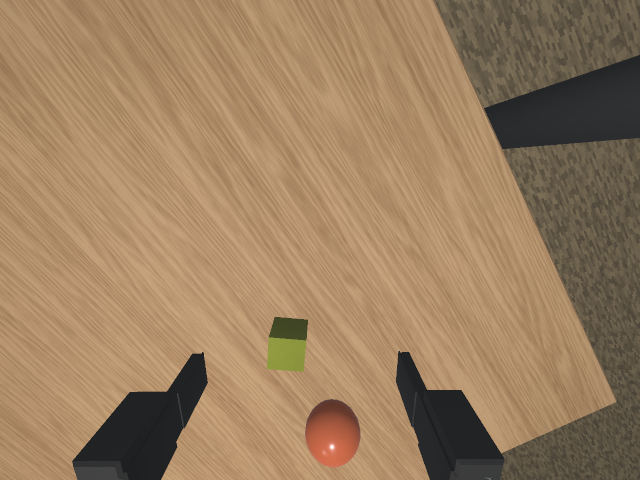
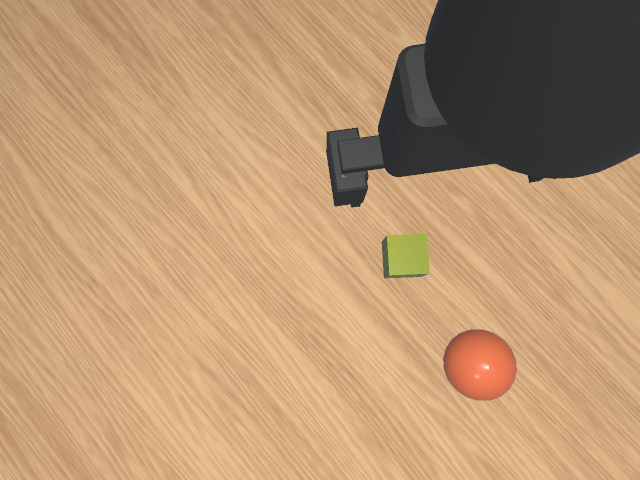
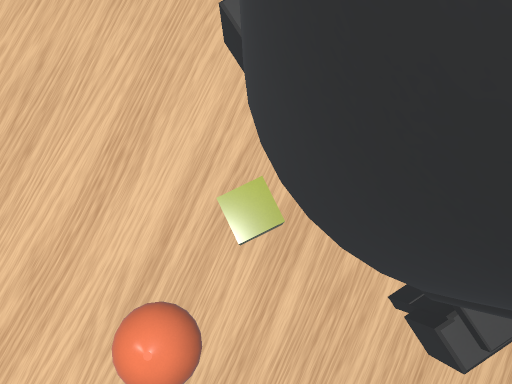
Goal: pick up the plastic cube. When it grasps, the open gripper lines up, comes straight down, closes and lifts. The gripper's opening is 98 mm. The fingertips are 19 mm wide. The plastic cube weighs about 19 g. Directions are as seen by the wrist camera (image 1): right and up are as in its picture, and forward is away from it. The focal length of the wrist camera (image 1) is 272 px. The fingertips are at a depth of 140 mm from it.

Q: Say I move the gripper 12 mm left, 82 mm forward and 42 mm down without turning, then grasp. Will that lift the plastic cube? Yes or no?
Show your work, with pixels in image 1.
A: Open fingertips: (232, 372) and (353, 371)
Their height above the table: 13 mm
Way in: clear.
Between the pads: nothing. They close 3 mm to the side of it.
Answer: No
